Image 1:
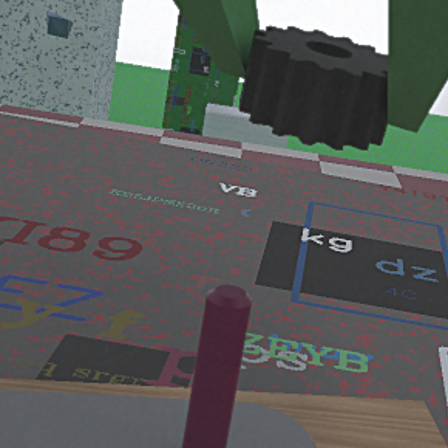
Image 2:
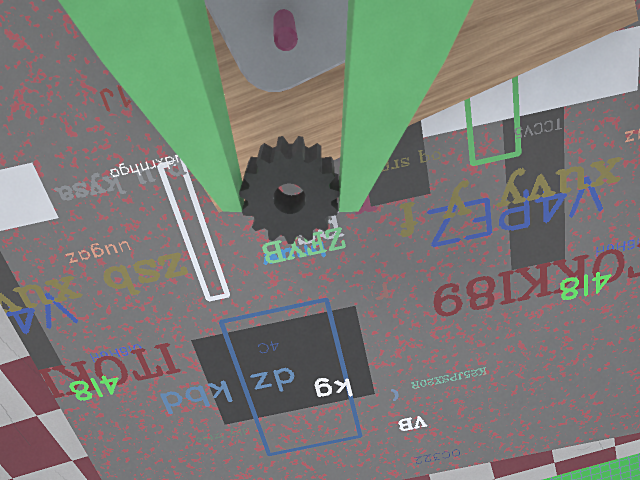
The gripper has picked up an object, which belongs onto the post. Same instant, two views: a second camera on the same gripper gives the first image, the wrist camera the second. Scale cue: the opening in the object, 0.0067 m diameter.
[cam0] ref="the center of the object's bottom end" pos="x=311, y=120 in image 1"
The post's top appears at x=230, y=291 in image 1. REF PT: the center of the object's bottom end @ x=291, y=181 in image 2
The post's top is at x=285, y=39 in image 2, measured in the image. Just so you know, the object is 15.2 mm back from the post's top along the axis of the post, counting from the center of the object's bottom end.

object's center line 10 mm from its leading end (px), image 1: x=328, y=51
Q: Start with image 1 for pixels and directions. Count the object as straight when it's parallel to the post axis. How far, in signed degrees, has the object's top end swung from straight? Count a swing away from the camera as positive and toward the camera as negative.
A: -4°
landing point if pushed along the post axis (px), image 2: x=289, y=155
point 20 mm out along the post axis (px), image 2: x=288, y=62
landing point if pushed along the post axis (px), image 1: x=293, y=223
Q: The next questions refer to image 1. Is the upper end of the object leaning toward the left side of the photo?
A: No
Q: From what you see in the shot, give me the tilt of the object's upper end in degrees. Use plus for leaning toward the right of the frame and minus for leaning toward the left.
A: 3°
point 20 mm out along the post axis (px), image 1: x=258, y=125
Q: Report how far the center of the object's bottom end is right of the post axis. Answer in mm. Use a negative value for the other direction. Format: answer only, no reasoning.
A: 6.3
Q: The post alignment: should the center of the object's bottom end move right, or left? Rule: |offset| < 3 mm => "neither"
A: left
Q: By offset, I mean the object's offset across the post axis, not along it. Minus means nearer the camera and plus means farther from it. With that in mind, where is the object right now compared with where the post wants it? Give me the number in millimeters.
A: +26.3 mm
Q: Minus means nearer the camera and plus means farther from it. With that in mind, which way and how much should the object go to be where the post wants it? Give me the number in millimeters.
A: -26.3 mm
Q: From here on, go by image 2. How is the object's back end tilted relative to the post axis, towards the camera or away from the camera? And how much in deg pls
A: 4 degrees towards
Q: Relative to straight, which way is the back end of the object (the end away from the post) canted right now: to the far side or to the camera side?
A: Camera side
